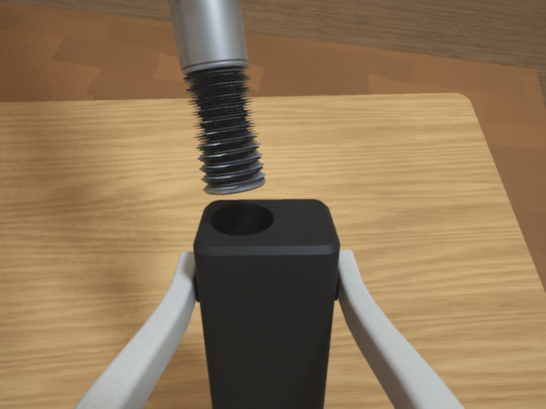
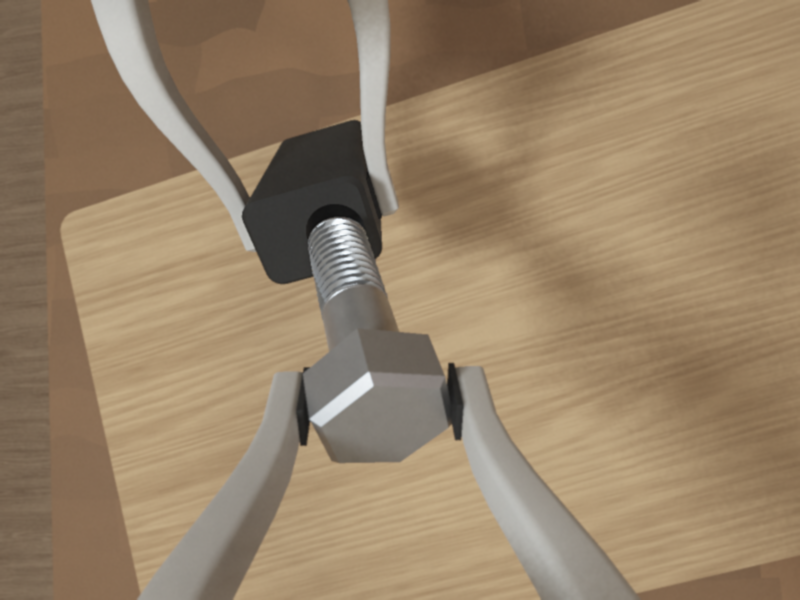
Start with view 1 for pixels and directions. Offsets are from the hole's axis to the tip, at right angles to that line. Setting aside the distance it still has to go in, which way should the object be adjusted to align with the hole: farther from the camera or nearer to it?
Farther
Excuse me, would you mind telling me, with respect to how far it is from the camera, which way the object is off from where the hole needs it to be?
Too near the camera
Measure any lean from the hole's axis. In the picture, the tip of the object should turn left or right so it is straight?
left
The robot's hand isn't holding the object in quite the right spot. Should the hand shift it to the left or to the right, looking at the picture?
It should shift it to the right.
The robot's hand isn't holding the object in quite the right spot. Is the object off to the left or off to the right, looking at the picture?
It's off to the left.
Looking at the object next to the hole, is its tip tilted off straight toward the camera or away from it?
Its tip is tilted off toward the camera.
